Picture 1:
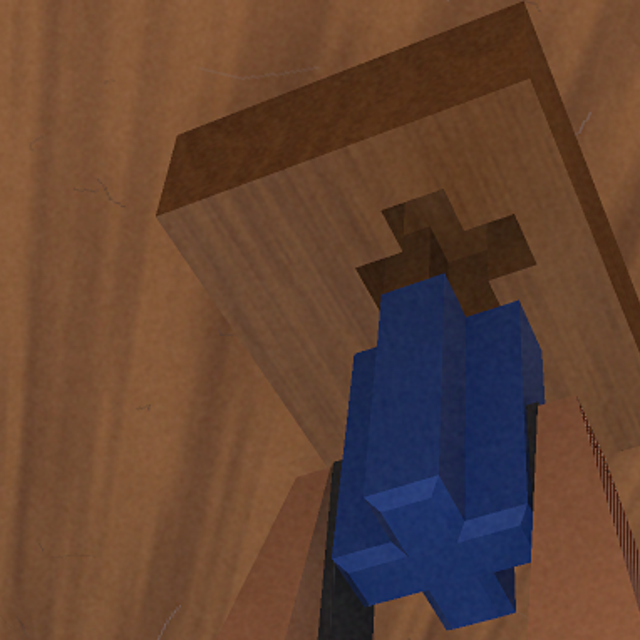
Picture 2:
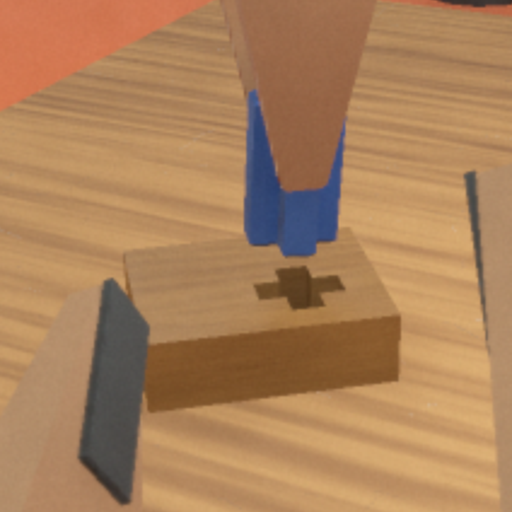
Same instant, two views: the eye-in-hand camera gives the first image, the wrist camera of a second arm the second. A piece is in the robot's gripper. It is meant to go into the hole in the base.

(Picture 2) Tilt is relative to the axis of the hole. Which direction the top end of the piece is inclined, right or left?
It is inclined to the right.
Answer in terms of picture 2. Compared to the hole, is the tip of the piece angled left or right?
Left.
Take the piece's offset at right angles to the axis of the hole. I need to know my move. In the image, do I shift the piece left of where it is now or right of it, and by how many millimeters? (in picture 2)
Right of it, 2 mm
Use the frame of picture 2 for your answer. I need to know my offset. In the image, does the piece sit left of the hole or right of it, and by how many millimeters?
Left of it, 2 mm
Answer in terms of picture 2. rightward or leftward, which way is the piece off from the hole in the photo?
leftward
